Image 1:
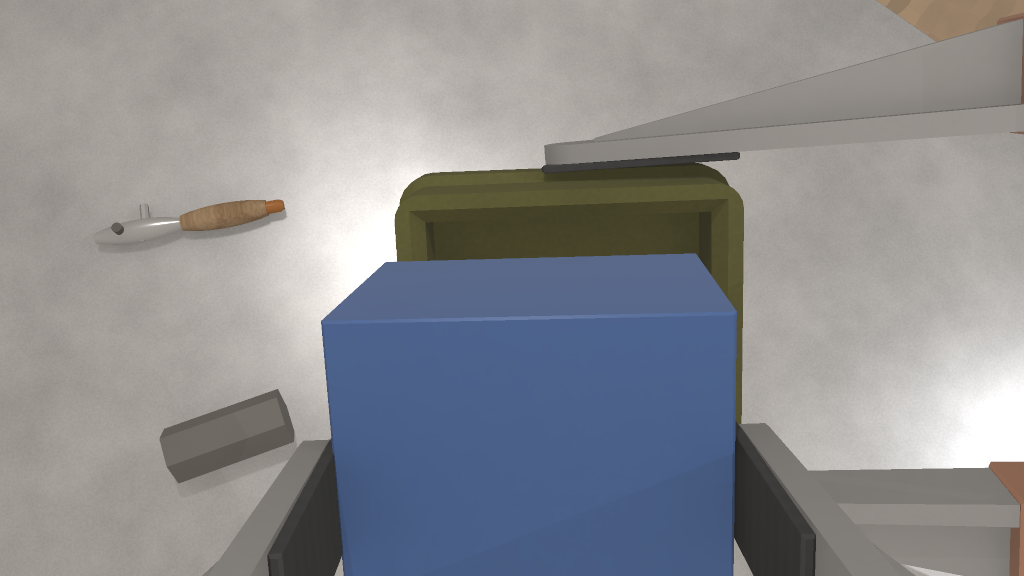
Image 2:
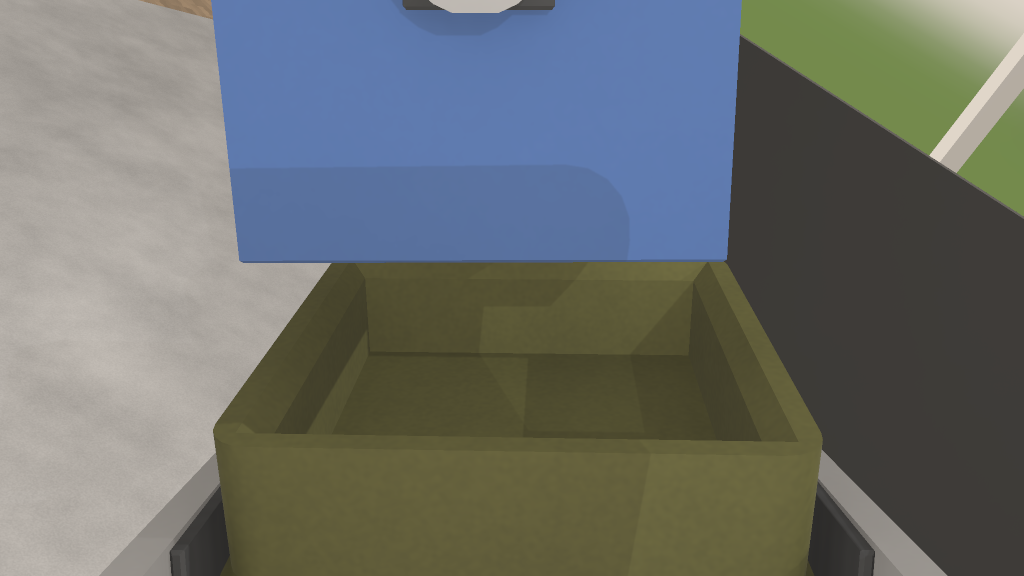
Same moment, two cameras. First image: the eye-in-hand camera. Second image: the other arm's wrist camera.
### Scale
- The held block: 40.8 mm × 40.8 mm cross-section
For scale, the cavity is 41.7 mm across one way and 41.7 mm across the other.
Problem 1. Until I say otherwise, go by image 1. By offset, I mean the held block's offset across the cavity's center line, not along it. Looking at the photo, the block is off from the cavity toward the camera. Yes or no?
No
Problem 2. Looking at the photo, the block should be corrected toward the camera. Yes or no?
Yes
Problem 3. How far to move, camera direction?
2.7 mm toward the camera.
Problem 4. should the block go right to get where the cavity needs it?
yes
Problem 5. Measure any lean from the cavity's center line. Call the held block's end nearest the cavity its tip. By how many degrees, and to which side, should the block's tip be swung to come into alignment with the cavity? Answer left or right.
2.9 degrees, left
